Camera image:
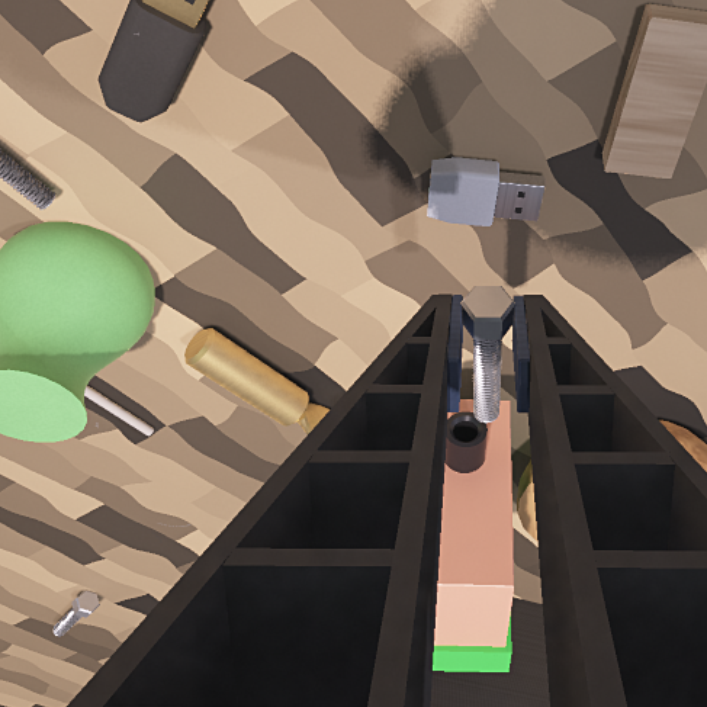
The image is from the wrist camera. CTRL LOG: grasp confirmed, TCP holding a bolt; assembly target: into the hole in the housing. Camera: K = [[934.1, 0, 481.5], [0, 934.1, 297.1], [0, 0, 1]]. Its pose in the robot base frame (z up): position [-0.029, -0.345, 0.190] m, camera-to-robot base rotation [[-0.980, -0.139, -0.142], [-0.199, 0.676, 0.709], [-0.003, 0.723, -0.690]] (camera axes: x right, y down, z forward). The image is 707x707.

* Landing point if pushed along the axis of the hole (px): [477, 520]
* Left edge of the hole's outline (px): [453, 428]
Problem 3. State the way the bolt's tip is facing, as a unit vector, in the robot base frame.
[-0.19, 0.98, -0.02]
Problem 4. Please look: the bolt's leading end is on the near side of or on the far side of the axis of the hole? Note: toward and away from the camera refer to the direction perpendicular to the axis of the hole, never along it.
Near side
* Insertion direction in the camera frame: [-0.04, 0.69, 0.72]
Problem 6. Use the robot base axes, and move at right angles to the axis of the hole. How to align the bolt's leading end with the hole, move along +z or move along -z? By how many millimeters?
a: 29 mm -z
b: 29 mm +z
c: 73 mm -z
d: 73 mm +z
a
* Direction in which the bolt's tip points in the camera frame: [-0.01, 0.67, 0.74]
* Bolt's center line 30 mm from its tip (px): [487, 324]
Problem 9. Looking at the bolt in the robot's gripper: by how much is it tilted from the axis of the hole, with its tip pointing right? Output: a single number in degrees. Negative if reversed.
2
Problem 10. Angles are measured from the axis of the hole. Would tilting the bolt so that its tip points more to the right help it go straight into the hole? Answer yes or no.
no
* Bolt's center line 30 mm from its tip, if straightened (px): [493, 322]
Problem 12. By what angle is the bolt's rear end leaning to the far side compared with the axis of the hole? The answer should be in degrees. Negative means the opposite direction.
-1
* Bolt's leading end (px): [486, 412]
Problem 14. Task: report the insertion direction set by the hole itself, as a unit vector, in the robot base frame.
[-0.16, 0.99, 0.00]
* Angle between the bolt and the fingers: 63°
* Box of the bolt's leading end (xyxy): [473, 402, 499, 423]
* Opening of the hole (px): [465, 429]
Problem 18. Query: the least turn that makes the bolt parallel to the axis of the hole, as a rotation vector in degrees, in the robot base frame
[1, 0, -2]
